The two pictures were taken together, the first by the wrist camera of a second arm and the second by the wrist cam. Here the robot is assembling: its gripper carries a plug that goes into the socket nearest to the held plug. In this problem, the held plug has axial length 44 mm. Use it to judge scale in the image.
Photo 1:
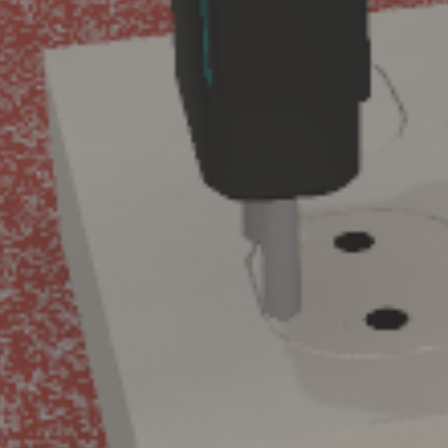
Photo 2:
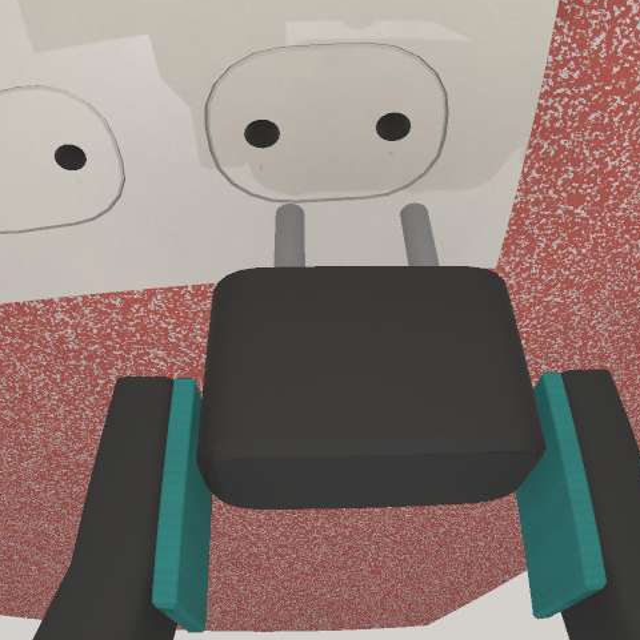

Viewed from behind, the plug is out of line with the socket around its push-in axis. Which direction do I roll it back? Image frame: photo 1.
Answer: Counterclockwise

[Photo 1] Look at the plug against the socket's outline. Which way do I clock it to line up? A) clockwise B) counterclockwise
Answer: B

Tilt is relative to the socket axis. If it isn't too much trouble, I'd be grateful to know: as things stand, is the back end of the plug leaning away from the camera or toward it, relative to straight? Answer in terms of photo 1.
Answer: Away

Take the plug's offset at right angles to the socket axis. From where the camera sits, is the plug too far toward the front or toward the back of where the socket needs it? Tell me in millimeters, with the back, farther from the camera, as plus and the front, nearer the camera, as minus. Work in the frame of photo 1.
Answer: -5.2 mm

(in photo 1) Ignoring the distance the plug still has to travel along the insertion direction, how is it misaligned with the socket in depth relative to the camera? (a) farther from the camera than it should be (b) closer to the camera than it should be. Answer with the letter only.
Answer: b

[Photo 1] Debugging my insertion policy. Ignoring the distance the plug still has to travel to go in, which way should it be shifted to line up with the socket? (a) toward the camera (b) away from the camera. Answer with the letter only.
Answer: b

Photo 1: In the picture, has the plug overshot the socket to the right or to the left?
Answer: It has overshot to the left.

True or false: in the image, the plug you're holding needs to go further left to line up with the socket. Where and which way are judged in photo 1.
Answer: False

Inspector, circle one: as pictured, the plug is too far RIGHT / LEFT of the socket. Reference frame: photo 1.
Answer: Left
